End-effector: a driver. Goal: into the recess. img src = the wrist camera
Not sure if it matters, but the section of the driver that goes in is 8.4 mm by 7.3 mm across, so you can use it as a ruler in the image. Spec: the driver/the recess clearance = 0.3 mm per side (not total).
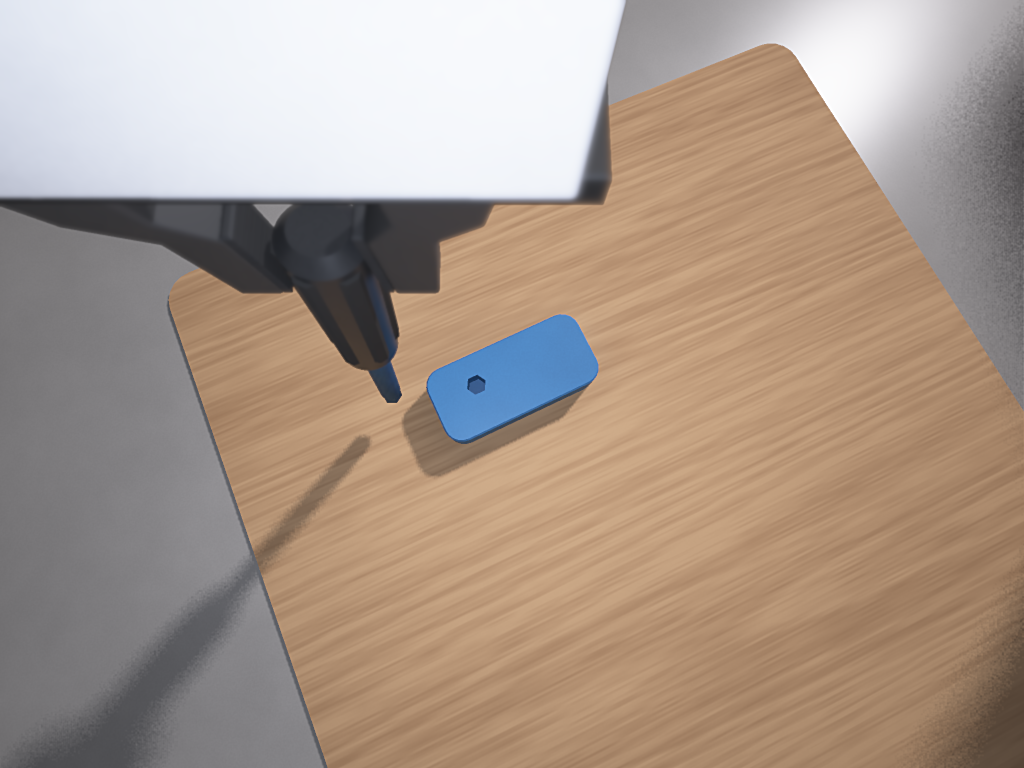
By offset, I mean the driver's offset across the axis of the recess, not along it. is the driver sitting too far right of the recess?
no
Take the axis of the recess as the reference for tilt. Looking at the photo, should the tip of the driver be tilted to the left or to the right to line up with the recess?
To the right.
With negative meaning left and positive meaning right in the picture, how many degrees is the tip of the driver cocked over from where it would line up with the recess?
-7°
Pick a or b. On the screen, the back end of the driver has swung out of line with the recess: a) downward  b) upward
b
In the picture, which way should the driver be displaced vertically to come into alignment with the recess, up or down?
Up
